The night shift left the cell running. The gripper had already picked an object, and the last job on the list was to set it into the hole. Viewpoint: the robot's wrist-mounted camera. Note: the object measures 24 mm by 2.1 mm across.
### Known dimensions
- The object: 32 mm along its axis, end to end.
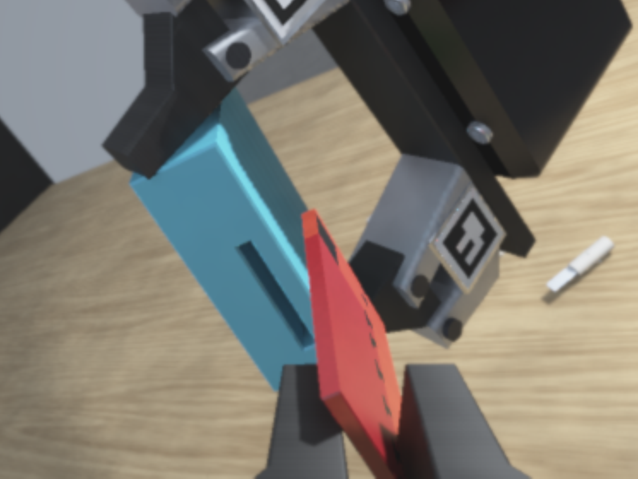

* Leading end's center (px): (344, 270)
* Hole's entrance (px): (278, 298)
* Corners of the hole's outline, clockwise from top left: (237, 248), (250, 242), (316, 344), (304, 349)
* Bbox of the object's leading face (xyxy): [301, 207, 383, 328]
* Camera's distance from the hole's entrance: 11.8 cm
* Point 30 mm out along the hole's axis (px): (285, 461)
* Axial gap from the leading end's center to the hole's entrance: 9.2 mm
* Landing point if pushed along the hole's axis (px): (337, 233)

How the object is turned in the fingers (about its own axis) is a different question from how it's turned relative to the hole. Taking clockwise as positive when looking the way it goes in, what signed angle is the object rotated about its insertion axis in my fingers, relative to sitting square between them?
-28°

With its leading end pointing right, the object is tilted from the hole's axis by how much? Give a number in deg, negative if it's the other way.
0

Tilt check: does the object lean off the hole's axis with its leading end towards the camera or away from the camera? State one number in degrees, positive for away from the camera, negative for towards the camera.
0

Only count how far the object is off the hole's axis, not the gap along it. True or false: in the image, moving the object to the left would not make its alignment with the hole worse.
True

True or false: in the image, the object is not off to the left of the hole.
True

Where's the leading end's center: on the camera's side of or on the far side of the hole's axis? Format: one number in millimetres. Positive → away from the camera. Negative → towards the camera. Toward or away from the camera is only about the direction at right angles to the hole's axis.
-11.8

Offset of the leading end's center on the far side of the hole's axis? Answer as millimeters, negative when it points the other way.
-11.8
